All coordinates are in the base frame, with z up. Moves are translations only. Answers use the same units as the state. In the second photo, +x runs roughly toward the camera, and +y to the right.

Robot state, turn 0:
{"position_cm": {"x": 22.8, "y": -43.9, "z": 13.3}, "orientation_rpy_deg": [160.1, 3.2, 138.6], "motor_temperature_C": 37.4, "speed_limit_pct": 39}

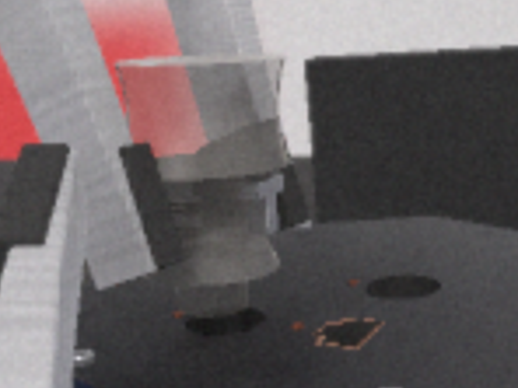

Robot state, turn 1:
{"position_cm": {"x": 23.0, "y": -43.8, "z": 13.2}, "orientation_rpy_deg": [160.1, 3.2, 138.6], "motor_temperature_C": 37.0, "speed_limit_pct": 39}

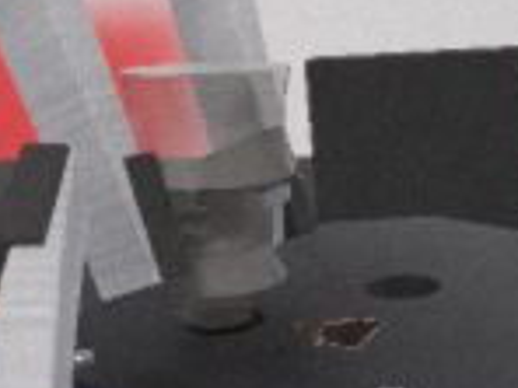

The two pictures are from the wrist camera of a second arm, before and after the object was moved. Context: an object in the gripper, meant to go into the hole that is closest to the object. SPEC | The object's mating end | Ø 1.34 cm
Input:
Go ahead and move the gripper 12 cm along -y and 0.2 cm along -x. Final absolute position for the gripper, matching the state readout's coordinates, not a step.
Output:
{"x": 22.8, "y": -55.8, "z": 13.2}
